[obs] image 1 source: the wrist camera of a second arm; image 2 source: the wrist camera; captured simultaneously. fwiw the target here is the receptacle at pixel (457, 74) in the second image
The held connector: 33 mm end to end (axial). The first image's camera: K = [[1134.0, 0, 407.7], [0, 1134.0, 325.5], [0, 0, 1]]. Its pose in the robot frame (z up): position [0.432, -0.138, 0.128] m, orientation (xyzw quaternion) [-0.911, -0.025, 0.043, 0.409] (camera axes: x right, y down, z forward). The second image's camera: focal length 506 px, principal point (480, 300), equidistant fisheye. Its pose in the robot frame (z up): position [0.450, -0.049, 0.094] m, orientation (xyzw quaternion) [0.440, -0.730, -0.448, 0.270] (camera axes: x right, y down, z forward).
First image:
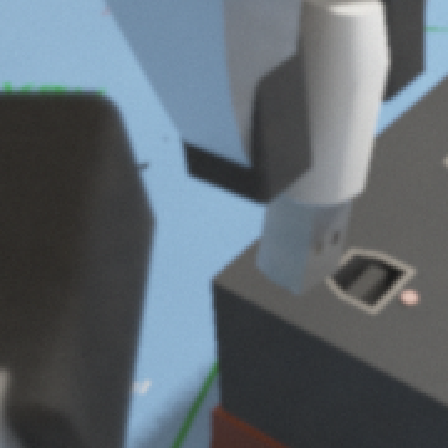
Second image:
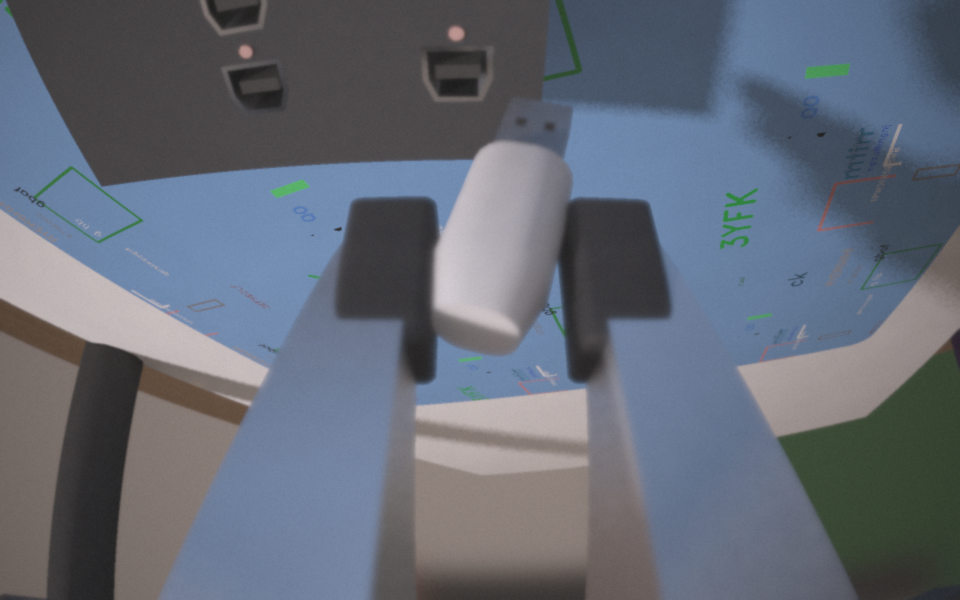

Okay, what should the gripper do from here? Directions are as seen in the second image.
Swing the held connector's rear end 15° right, pivoting on its tip. Move the held connector 11.0 mm left and 3.9 mm toward the camera. Then push it straight in.
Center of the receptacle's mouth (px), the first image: (366, 277)
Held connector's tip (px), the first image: (294, 272)
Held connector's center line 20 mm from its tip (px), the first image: (320, 118)
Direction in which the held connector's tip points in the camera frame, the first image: [-0.20, 0.82, 0.53]
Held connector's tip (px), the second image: (541, 123)
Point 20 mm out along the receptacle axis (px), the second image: (451, 160)
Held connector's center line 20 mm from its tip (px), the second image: (508, 226)
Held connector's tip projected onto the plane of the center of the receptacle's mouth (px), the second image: (536, 93)
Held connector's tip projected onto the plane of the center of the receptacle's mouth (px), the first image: (294, 317)
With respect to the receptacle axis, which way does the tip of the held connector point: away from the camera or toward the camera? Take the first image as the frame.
Toward
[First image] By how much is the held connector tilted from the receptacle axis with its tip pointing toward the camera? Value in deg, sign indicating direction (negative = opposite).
13
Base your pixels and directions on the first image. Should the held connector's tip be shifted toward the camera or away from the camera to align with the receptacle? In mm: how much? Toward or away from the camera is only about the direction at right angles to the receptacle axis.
7.6 mm away
